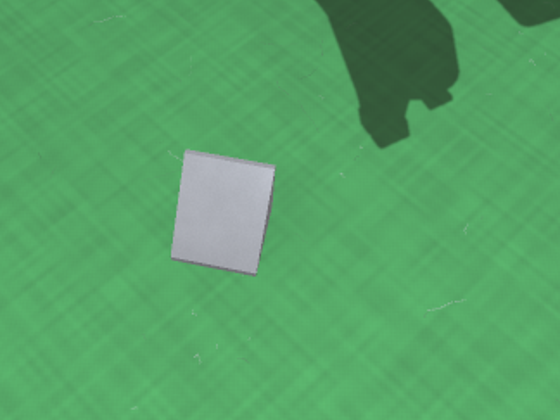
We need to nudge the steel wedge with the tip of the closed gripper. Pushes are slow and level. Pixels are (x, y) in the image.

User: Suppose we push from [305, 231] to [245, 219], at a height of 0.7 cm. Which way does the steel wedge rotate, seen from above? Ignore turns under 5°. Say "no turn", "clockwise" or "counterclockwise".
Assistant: no turn
